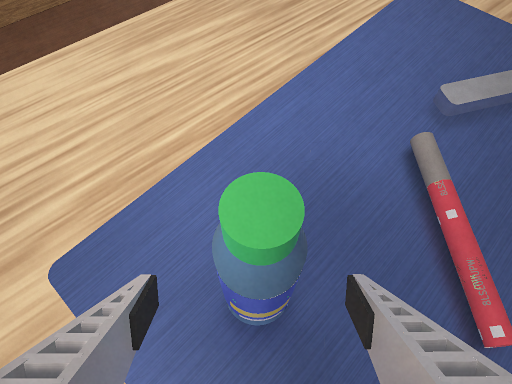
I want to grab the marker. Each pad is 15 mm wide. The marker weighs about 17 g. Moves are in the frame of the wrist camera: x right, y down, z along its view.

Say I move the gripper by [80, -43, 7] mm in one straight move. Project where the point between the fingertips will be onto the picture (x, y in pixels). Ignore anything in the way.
[432, 188]

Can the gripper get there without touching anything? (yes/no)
no

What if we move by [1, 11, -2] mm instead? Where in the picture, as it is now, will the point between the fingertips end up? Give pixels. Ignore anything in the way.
[254, 317]

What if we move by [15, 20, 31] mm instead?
[282, 311]
